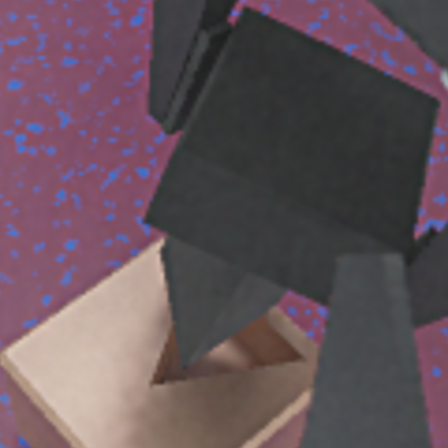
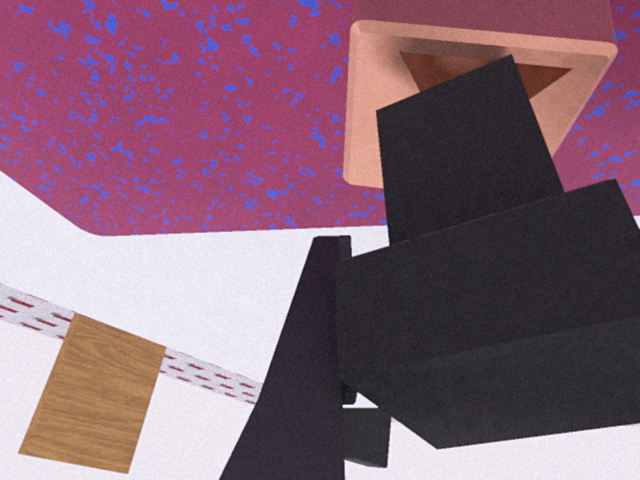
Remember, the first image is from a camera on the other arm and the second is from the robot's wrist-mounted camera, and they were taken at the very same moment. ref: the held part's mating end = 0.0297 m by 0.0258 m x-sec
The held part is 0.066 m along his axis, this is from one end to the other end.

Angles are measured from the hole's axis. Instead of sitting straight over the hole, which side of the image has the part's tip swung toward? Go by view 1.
Left
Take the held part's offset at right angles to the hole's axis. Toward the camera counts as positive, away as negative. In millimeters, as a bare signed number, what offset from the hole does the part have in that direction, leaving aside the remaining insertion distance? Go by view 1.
-2.6
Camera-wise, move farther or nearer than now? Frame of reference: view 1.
Nearer
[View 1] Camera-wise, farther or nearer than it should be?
Farther
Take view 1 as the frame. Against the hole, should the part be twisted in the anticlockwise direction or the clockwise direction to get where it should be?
clockwise
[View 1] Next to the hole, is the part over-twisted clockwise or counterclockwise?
counterclockwise
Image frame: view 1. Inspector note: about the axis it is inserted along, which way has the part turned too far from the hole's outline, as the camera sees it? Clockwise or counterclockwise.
counterclockwise
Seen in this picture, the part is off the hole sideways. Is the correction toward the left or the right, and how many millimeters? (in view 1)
Toward the right, 3.8 mm
